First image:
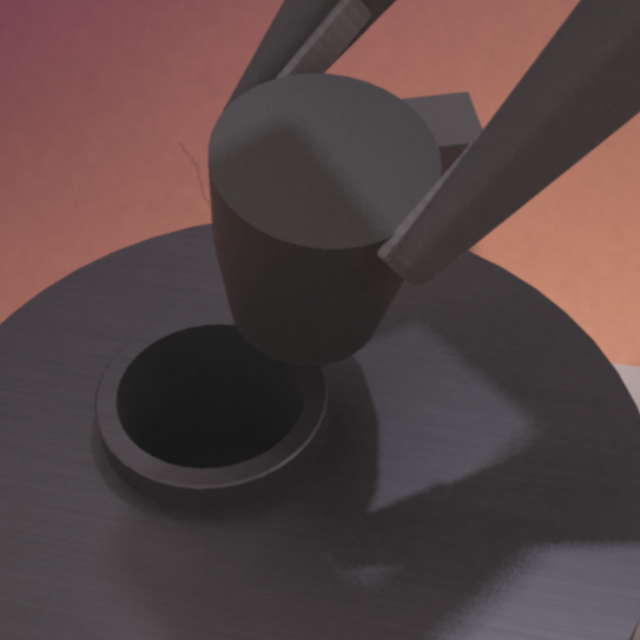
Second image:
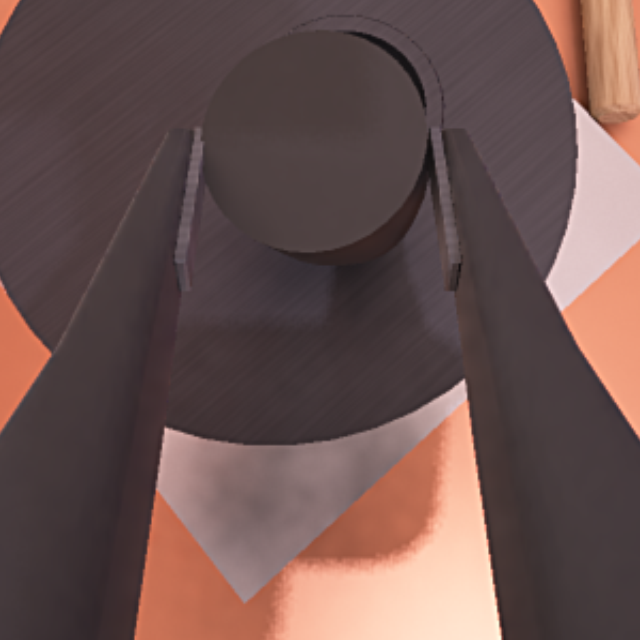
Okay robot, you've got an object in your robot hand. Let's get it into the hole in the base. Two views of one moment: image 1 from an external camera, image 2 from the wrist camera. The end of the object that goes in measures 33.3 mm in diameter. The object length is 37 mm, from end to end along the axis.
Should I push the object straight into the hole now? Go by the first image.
No. Tilt the object's upper end 5° left and 10° to the far side, pivoting on its leading end. Shift the object 18.1 mm left and 11.3 mm to the near side. Then slide it straight in.
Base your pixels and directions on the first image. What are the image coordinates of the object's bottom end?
(305, 302)
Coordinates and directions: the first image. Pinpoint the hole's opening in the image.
(210, 392)
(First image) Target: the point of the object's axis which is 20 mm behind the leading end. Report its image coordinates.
(315, 230)
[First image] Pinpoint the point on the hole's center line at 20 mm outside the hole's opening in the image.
(199, 313)
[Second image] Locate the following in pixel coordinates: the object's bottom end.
(349, 195)
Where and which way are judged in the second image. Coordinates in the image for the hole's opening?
(345, 105)
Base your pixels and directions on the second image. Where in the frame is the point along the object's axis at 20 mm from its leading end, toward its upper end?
(331, 167)
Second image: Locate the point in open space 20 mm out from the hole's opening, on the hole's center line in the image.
(349, 70)
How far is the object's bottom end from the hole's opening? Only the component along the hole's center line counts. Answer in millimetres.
9.1 mm
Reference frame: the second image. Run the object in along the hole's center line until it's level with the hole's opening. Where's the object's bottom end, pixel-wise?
(347, 205)
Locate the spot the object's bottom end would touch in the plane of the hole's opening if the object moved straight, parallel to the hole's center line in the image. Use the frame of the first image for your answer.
(307, 337)
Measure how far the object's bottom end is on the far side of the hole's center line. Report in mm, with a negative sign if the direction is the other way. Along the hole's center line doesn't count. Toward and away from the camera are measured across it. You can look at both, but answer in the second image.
-21.1
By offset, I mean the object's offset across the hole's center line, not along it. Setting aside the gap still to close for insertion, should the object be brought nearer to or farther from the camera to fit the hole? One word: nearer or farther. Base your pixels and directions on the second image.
farther
